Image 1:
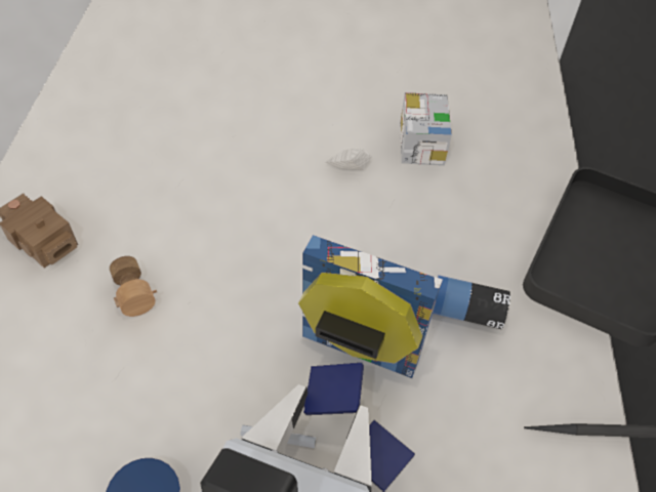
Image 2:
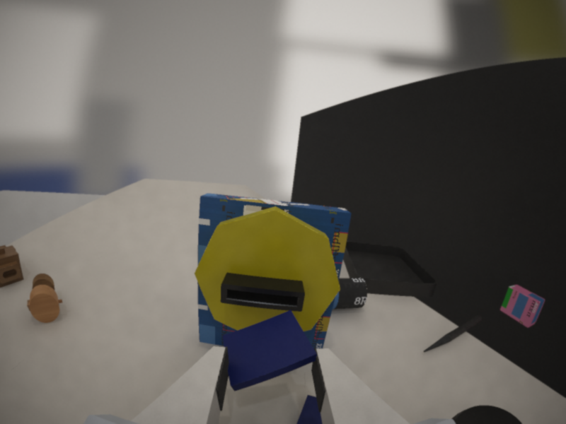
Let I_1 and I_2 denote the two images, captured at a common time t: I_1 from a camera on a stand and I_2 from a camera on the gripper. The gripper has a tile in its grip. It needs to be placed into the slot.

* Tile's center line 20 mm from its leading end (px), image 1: (333, 390)
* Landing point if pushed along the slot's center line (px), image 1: (344, 349)
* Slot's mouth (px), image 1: (345, 343)
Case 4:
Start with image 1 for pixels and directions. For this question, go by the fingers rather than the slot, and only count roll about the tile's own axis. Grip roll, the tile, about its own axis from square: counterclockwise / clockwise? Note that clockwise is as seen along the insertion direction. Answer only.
Counterclockwise
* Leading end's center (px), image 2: (258, 326)
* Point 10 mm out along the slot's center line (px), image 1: (340, 354)
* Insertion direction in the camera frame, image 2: [-0.01, -0.18, 0.98]
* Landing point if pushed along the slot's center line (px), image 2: (259, 312)
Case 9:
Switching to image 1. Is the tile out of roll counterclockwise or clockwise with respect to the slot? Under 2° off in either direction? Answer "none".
Counterclockwise
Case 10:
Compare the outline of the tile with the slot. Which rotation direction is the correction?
Clockwise
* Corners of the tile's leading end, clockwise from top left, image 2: (222, 335), (290, 309), (292, 315), (225, 341)
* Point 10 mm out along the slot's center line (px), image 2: (260, 307)
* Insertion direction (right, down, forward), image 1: [0.38, -0.72, 0.58]
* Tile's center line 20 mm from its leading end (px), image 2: (266, 350)
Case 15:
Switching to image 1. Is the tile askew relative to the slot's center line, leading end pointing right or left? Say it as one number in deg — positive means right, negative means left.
-15
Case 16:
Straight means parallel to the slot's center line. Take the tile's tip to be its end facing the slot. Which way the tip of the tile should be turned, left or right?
It should be turned to the right.
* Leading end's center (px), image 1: (337, 365)
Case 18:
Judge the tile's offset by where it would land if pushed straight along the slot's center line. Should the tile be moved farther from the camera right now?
No
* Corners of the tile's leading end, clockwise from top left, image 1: (310, 365), (362, 362), (364, 365), (313, 369)
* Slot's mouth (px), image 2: (262, 298)
